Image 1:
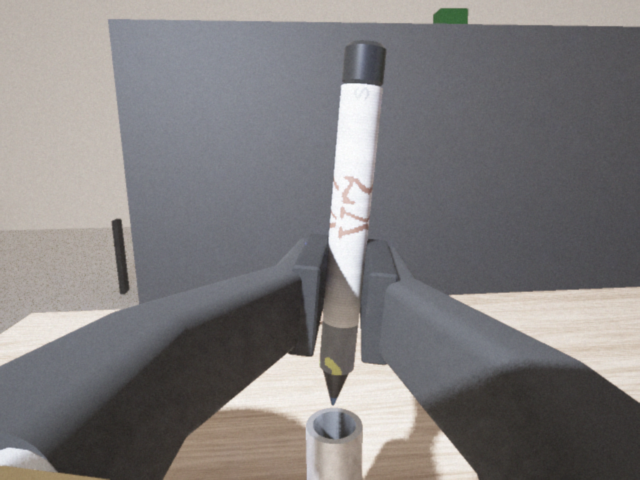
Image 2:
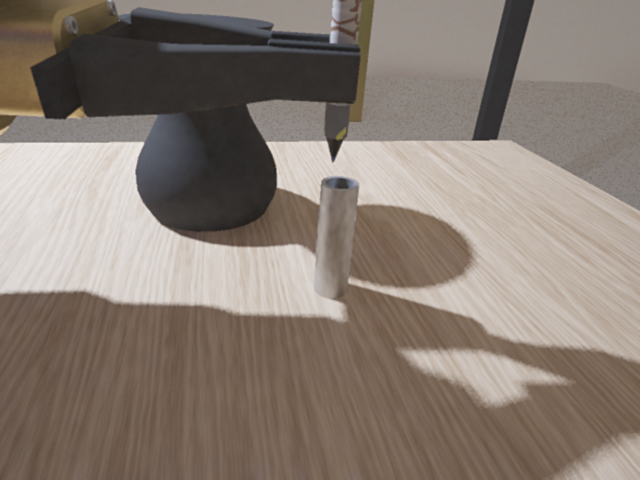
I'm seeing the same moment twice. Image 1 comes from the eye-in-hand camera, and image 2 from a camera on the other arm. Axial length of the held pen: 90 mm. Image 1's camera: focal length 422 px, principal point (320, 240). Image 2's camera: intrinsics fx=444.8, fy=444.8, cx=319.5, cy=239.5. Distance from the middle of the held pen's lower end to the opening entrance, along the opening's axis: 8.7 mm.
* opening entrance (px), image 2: (340, 183)
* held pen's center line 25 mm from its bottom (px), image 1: (340, 317)
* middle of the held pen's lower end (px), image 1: (332, 404)
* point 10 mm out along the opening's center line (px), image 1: (334, 392)
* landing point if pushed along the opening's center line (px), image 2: (331, 182)
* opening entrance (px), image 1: (334, 424)
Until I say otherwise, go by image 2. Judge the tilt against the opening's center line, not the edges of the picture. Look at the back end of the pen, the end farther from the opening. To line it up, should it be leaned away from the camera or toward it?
Away
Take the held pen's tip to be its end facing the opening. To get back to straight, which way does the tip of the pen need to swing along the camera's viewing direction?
Toward the camera
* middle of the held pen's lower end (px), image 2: (332, 162)
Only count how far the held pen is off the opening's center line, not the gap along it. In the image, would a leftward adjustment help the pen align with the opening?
No
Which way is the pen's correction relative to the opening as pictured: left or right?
Right
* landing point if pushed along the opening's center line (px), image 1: (333, 433)
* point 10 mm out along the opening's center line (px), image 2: (342, 159)
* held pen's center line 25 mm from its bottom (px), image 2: (338, 99)
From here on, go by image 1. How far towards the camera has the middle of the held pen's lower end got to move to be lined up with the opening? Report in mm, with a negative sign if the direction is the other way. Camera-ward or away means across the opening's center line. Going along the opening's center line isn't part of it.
-4
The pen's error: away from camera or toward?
Toward the camera.
